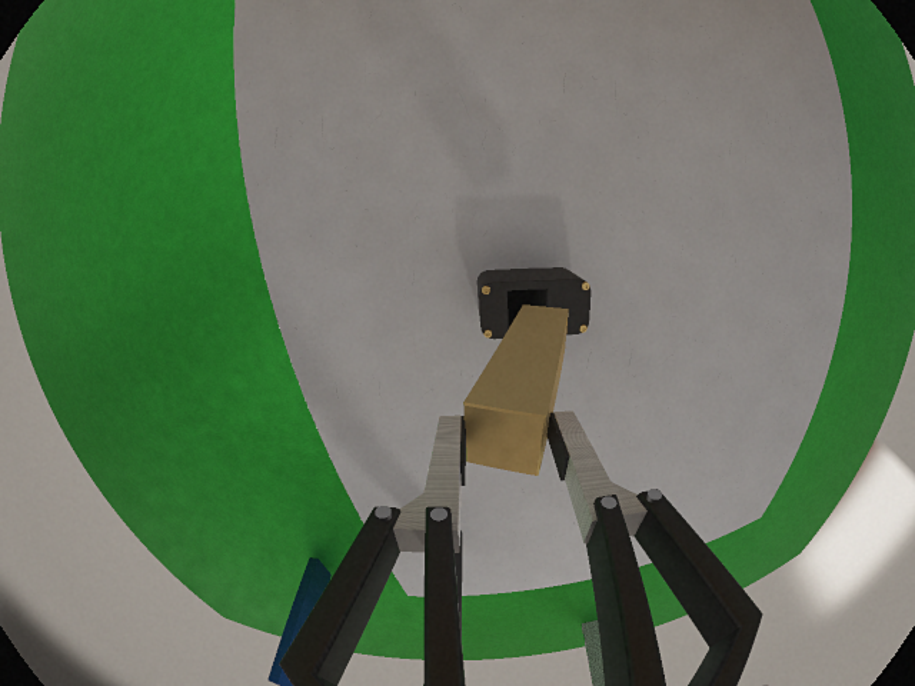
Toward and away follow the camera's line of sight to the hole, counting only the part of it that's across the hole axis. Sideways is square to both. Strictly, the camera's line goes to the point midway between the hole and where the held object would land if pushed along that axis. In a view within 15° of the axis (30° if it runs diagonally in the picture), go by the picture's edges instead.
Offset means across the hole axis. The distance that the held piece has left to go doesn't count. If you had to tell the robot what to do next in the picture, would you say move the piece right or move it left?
I'd say move it left.
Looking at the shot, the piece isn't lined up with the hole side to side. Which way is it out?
Right
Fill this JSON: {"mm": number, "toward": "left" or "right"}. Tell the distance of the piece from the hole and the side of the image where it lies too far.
{"mm": 3.7, "toward": "right"}
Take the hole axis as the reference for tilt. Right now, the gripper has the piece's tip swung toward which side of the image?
Right
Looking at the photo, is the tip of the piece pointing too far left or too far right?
It's pointing too far right.
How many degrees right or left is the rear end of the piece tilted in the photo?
17.4° left.
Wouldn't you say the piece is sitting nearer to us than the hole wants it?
No
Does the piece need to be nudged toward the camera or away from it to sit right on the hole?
Toward it
